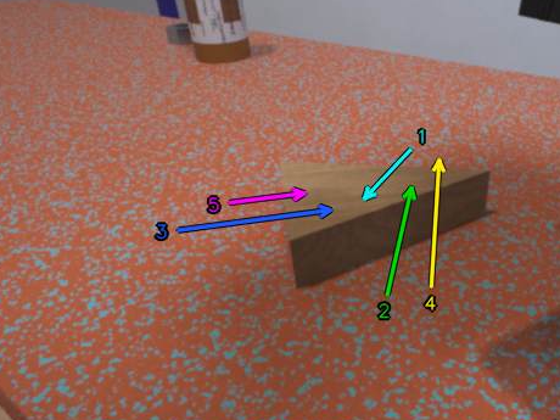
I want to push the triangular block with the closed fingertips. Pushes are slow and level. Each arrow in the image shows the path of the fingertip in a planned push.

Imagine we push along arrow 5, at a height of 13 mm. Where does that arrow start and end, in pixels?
From [230, 202] to [304, 193]

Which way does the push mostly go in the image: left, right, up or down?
right

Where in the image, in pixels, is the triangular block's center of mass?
[357, 209]

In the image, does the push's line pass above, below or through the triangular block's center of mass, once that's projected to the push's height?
Above it

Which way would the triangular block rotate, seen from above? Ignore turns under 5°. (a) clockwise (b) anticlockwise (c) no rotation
a
